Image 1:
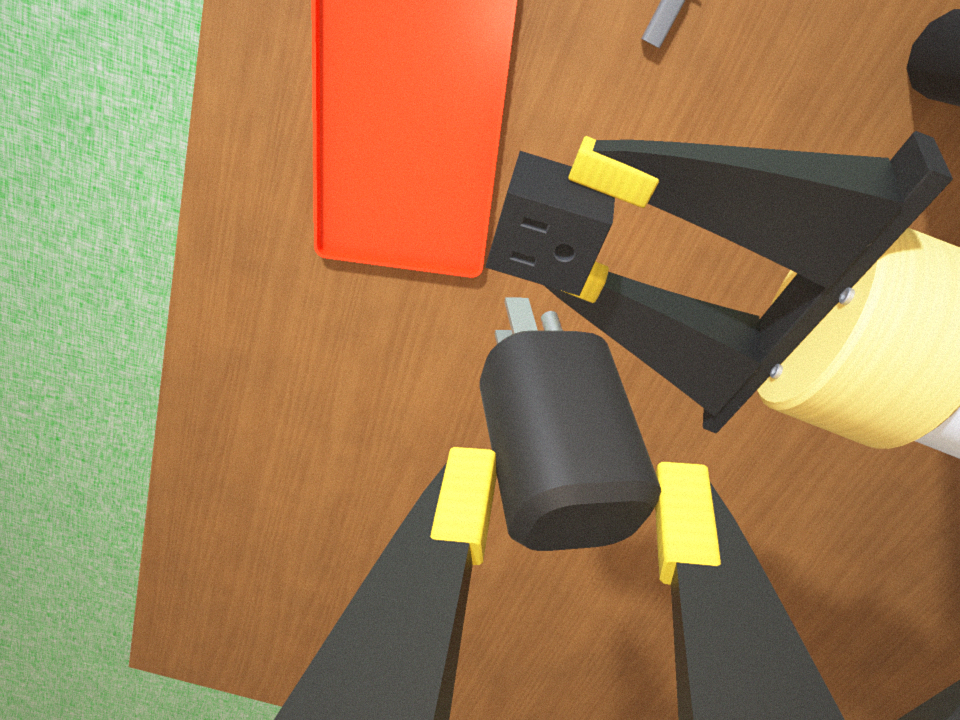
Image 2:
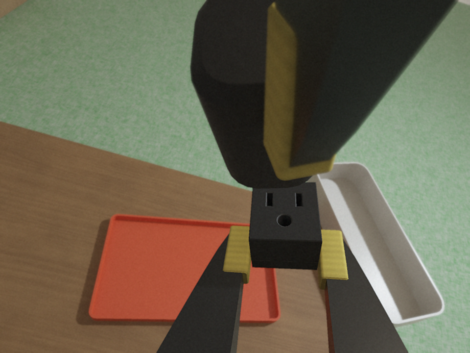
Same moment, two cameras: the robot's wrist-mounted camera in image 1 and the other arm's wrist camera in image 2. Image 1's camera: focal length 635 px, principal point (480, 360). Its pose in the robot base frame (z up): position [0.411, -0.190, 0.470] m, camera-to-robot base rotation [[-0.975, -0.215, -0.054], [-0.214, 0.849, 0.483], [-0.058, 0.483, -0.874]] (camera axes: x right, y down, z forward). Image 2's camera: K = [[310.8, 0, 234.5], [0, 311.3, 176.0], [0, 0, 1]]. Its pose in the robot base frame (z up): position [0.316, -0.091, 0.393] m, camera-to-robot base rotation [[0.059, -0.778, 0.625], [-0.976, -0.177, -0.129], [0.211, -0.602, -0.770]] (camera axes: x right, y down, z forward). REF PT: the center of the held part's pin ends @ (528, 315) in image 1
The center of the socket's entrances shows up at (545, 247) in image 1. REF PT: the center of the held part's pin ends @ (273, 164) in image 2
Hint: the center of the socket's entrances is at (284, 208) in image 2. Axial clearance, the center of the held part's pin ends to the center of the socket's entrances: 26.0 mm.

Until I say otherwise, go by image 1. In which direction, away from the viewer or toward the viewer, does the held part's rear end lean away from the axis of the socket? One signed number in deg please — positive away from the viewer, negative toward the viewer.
3
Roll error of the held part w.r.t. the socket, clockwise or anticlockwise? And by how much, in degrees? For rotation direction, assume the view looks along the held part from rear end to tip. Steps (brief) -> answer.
Across its tip, its midline runs from (499, 315) to (556, 315)
Matched to the socket, that would run from (499, 314) to (556, 316)
So it's rolled about 1° anticlockwise
So: 1° anticlockwise
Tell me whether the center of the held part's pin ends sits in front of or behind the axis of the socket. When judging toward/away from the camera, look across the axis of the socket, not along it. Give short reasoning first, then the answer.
Image 1: tip at (528, 315), socket at (545, 247)
Image 2: tip at (273, 164), socket at (284, 208)
Let g be the gap along the axis, d the offset away from image 1's camera, and s the offset to the right in image 1
s ≈ -0.6 mm
In image 1 it looks 18.9 mm out along the axis: 0.59 g + 0.81 d = 18.9
In image 2 it looks -4.4 mm across the axis (right is positive): -0.99 d + 0.15 s = -4.4
Solving: g = 26.1 mm, d = 4.4 mm
So: behind
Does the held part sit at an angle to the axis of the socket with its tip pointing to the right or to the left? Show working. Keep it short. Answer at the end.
Tip at (528, 315)
50 mm back along its center line: (573, 477)
If it were straight, that would be at (496, 465)
The difference has a component of 79.2 px to the right
At about 4.52 px/mm, that's 79.2 / 4.52 = 17.5 mm
Its rear end leans asin(17.5 / 50) = 20° that way, so its tip points to the left
So: left
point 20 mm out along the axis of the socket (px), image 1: (536, 289)
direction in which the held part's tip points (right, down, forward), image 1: [-0.16, -0.77, 0.62]
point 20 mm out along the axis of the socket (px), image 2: (285, 176)
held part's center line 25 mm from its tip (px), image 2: (270, 129)
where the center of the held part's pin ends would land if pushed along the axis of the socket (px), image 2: (273, 208)
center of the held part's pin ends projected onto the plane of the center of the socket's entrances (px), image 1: (540, 258)
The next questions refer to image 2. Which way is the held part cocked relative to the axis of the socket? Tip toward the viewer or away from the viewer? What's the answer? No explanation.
away
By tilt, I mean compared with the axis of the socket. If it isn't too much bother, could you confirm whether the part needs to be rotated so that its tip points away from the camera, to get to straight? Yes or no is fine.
No
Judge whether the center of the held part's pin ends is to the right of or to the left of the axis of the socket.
left
